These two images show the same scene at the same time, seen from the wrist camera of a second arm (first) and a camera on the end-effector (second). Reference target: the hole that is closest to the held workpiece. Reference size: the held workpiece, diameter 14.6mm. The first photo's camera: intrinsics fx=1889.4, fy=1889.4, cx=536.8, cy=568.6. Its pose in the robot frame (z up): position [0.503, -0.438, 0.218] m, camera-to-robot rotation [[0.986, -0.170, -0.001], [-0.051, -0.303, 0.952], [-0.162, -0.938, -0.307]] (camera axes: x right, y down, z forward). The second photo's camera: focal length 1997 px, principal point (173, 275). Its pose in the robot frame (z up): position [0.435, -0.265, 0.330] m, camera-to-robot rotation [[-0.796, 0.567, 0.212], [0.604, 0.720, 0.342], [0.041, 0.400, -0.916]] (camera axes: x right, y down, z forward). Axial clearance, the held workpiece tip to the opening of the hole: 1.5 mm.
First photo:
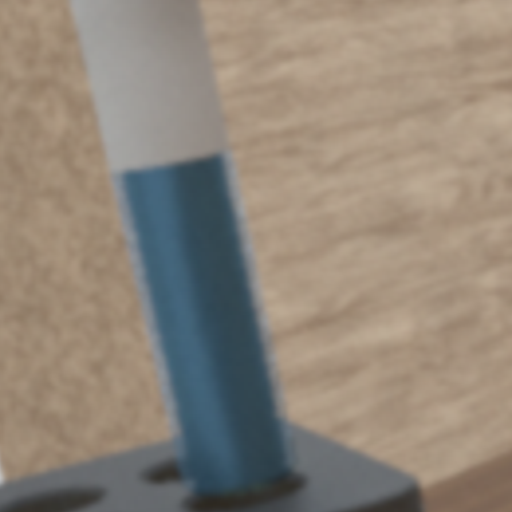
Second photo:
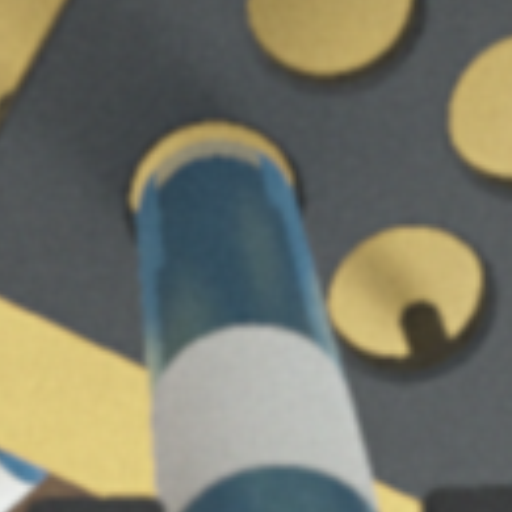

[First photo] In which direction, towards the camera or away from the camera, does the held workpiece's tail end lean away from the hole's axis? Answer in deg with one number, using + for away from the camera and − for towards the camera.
0
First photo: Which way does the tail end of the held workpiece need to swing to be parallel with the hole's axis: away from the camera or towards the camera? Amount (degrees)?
0°
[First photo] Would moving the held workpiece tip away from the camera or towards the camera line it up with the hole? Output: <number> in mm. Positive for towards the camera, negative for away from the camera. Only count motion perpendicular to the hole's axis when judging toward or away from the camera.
0.1
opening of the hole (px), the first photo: (244, 491)
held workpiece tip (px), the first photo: (242, 480)
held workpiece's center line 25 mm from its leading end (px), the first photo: (199, 286)
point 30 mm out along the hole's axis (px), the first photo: (193, 258)
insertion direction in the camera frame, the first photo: [0.16, 0.94, 0.31]
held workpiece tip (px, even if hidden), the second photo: (215, 211)
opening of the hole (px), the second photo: (214, 204)
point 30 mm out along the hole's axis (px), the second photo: (237, 345)
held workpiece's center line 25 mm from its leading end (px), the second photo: (235, 326)
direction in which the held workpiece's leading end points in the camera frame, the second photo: [-0.04, -0.40, 0.92]
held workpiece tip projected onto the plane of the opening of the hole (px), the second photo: (214, 205)
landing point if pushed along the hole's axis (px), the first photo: (245, 491)
